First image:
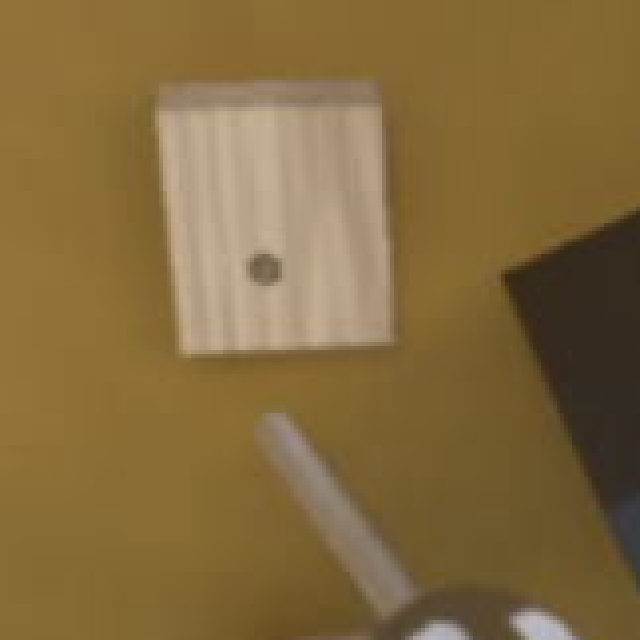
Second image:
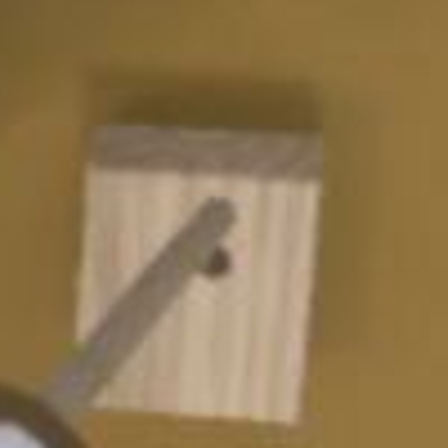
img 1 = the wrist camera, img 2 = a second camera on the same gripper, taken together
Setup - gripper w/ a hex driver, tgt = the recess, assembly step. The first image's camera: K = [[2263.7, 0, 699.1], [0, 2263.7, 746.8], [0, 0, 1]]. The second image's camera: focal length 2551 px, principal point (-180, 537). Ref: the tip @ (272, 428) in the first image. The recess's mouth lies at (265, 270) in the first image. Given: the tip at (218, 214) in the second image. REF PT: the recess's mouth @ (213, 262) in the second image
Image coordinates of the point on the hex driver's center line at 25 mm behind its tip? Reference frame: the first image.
(330, 509)
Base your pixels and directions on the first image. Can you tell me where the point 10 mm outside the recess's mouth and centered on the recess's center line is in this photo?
(267, 294)
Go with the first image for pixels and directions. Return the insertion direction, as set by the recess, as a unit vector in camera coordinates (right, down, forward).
[-0.19, -0.45, 0.87]
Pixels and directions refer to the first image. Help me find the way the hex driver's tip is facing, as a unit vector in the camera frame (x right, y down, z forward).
[-0.38, -0.43, 0.82]
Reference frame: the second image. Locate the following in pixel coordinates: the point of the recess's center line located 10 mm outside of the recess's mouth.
(207, 296)
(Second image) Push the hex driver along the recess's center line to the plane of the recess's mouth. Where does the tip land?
(228, 152)
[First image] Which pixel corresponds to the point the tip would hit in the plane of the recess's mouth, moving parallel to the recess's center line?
(268, 373)
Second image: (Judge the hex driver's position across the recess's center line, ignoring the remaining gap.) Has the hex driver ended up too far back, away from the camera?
No
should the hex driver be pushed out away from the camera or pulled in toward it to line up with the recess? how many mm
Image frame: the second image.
pushed out away from the camera, 12 mm
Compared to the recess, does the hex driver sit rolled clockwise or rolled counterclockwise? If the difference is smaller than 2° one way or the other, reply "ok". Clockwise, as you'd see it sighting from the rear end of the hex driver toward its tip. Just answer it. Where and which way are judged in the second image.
counterclockwise
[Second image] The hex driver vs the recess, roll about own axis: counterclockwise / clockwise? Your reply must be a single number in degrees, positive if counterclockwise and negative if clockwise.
21
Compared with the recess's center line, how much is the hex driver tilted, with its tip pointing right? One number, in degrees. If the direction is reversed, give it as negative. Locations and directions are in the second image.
11
